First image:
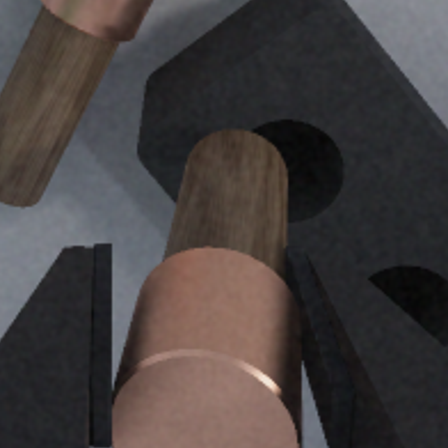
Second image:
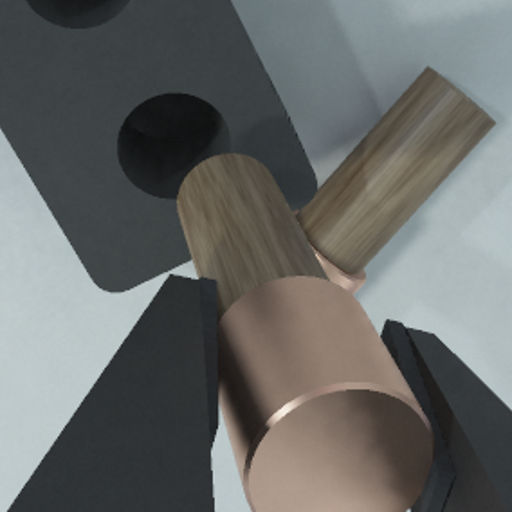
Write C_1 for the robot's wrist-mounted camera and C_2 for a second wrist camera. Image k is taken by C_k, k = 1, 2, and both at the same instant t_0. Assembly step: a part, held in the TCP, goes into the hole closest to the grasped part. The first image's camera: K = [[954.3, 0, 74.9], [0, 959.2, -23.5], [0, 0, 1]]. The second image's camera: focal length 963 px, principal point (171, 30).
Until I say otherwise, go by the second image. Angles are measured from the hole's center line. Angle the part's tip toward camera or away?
away

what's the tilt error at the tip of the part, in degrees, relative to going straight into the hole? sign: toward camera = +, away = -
+2.1°

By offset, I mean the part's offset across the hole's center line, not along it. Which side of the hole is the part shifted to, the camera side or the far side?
The far side, 6.9 mm.
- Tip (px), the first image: (235, 176)
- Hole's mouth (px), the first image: (286, 171)
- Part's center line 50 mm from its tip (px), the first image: (211, 367)
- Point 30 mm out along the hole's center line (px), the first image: (305, 264)
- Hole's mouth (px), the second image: (174, 146)
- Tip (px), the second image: (227, 200)
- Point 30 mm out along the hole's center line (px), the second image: (184, 228)
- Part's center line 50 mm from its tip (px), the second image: (311, 397)
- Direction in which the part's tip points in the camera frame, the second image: [-0.14, -0.29, 0.95]
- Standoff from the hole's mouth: 0.98 cm
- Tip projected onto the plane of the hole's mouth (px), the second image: (221, 175)
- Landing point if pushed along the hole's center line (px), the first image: (233, 150)
